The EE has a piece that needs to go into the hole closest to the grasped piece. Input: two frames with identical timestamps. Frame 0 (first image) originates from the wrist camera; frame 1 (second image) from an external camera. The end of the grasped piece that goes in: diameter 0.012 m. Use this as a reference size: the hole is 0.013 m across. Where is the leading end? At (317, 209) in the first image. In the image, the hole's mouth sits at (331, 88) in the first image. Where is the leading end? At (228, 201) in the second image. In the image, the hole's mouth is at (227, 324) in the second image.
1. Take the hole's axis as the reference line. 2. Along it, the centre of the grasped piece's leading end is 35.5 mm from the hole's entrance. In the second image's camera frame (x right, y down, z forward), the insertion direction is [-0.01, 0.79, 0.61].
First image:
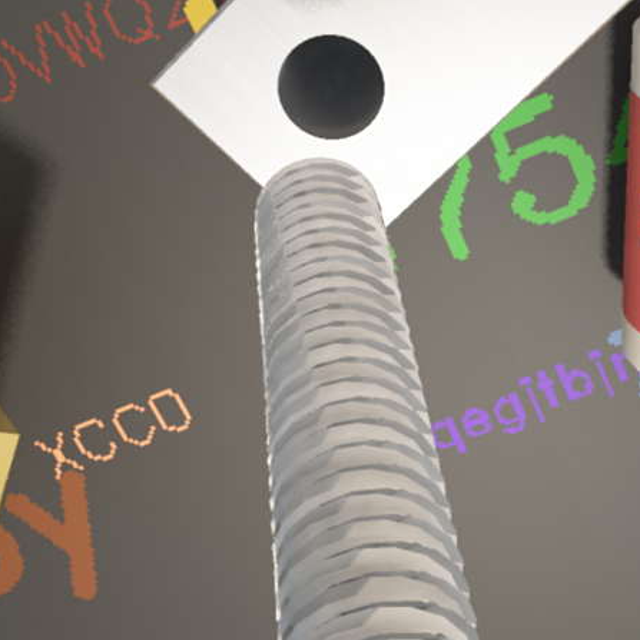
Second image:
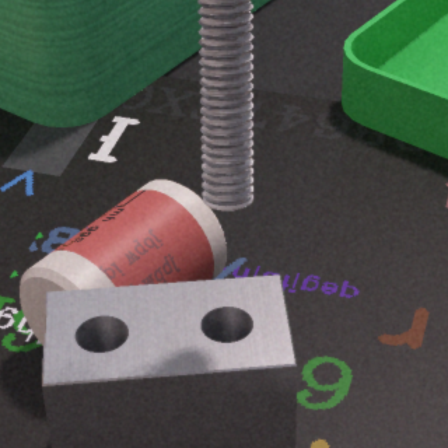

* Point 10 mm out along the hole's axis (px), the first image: (324, 109)
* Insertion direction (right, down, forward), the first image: [0.00, -0.36, 0.93]
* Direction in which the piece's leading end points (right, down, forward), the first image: [-0.15, -0.53, 0.83]
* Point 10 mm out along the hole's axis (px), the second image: (226, 293)
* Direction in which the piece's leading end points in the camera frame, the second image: [-0.01, 0.91, 0.41]
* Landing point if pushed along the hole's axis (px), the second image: (230, 315)
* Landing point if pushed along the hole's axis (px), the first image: (343, 113)

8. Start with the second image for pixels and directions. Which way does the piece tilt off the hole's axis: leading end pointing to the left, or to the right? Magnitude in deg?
Left, 0.7 degrees

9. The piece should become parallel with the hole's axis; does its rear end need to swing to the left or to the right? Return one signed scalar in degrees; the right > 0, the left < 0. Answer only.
-0.7

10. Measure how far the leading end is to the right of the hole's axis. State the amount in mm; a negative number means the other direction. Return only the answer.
1.0

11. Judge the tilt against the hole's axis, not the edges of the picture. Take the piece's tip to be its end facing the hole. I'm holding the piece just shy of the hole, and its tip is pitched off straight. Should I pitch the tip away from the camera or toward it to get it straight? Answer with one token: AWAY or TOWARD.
AWAY

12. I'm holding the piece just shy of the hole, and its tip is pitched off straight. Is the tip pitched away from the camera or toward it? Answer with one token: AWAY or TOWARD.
TOWARD

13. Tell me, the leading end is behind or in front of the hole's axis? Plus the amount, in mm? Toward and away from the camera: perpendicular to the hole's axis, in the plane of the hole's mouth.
Behind, 3.2 mm

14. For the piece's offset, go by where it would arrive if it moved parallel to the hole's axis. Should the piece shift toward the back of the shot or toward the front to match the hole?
Toward the front

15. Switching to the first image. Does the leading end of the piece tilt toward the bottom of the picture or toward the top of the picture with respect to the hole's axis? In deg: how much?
Up, 10.9 degrees
